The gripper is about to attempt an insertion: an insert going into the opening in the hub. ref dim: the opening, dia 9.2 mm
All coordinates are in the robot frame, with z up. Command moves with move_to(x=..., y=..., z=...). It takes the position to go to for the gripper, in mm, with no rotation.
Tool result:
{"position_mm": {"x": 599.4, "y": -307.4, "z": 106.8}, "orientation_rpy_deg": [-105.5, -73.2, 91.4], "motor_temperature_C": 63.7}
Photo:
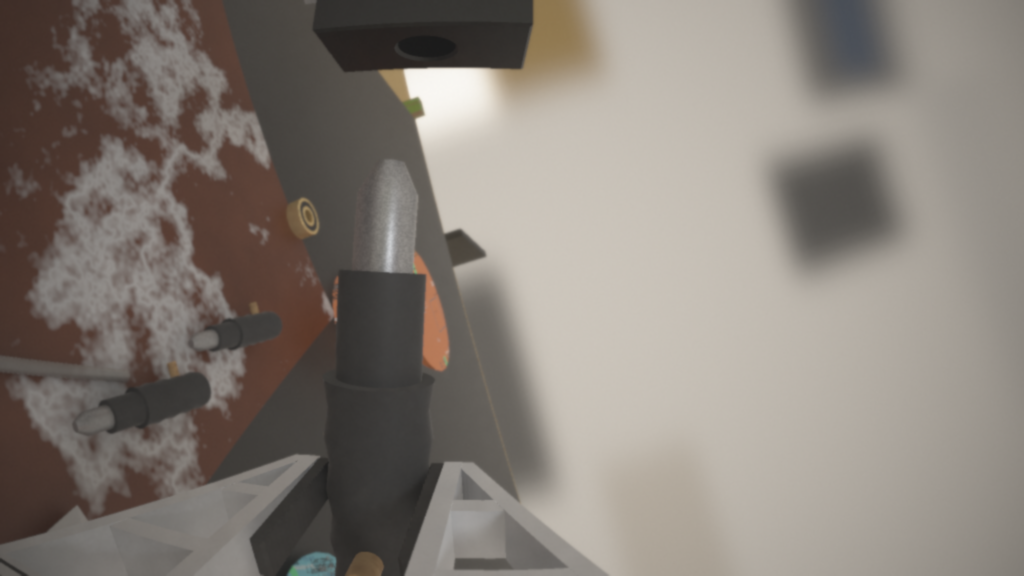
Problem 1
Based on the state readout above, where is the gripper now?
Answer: {"x": 599.4, "y": -307.4, "z": 106.8}
